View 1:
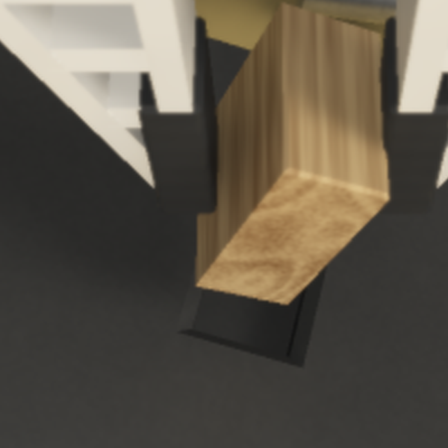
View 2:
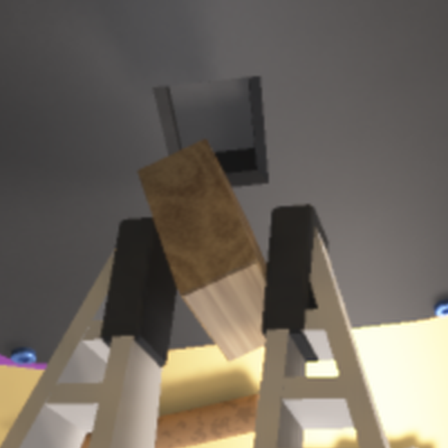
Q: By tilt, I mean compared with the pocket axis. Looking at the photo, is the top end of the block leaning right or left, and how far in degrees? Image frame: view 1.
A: Right, 13°
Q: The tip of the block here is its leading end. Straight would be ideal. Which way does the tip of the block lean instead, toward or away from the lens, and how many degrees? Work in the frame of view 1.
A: Toward the lens, 5°
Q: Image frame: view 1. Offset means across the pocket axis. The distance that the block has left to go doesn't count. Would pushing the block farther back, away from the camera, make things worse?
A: No
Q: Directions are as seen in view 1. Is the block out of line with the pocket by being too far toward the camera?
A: Yes
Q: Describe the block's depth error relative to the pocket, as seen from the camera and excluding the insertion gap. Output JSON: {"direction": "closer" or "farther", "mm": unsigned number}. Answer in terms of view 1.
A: {"direction": "closer", "mm": 0.9}
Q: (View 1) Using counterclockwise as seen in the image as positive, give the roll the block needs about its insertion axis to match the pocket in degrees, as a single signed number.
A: -13
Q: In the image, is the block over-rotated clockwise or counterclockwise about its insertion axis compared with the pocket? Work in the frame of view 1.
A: counterclockwise
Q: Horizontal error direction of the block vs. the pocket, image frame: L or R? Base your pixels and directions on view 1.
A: L
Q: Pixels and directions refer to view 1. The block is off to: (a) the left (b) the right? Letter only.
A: a
